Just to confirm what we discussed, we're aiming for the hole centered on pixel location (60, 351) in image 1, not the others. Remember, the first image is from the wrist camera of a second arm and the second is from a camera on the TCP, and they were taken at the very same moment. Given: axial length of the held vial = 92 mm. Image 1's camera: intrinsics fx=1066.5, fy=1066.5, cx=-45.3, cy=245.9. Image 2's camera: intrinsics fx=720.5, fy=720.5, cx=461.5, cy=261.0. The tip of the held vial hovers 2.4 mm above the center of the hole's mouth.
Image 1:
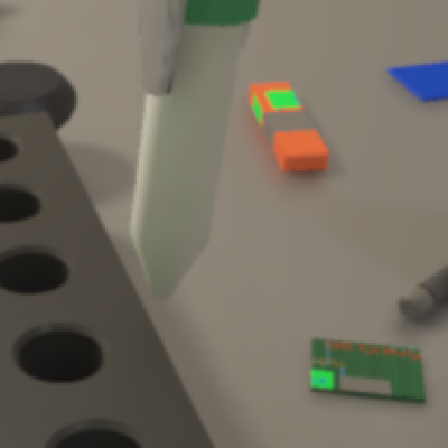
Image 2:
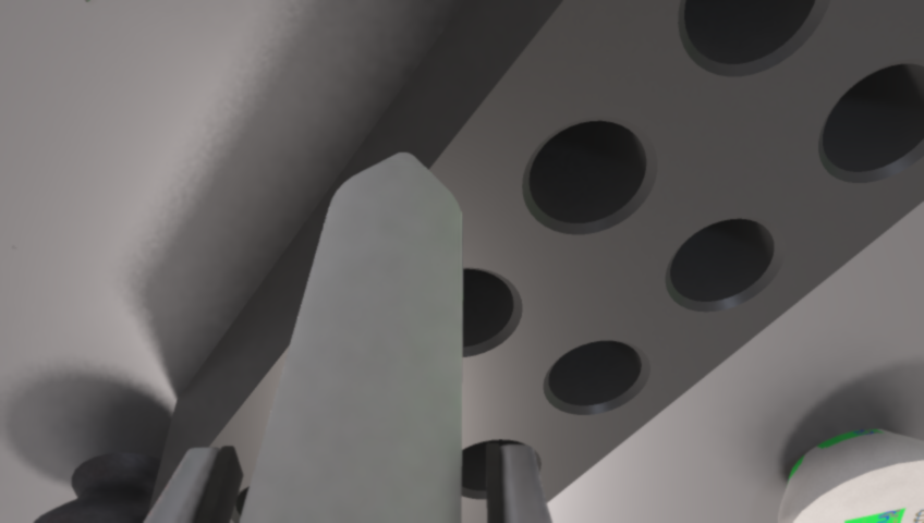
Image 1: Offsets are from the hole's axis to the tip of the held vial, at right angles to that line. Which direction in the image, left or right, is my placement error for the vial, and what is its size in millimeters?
Right, 26.5 mm
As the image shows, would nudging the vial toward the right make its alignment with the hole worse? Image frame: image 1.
Yes
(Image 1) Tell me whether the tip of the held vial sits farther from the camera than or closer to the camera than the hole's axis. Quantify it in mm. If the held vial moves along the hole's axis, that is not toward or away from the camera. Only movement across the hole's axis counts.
22.9 mm farther
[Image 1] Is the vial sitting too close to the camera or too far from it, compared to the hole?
Too far
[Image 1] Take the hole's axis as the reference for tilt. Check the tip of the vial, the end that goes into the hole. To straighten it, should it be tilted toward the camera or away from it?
Away from it
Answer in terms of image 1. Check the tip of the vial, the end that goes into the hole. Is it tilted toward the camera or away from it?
Toward the camera
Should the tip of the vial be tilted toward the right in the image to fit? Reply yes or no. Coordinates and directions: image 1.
yes
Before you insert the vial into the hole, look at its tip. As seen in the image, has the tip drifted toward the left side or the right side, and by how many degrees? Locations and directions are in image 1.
The left side, 5.6 degrees
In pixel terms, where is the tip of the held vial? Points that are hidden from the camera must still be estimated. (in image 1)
[161, 294]
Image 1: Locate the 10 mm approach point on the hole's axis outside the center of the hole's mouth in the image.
[60, 320]
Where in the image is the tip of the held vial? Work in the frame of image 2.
[404, 165]
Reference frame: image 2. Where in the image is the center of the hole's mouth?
[590, 179]
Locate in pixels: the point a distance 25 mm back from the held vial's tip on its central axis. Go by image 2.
[392, 249]
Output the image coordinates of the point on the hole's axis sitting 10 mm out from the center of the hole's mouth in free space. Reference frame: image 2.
[604, 209]
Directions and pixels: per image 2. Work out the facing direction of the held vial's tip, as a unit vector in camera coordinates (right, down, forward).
[0.01, -0.60, 0.80]
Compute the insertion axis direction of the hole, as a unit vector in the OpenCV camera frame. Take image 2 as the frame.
[-0.11, -0.62, 0.78]
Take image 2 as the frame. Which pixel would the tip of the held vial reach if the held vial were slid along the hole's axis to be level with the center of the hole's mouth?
[403, 158]
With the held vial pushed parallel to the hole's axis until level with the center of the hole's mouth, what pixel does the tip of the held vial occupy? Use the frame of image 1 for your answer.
[160, 301]
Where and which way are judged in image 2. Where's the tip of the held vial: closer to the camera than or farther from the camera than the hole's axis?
closer
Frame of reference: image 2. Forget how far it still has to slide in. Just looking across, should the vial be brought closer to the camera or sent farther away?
farther away
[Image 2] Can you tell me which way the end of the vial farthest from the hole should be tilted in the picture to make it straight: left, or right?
Right
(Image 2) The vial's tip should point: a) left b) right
a
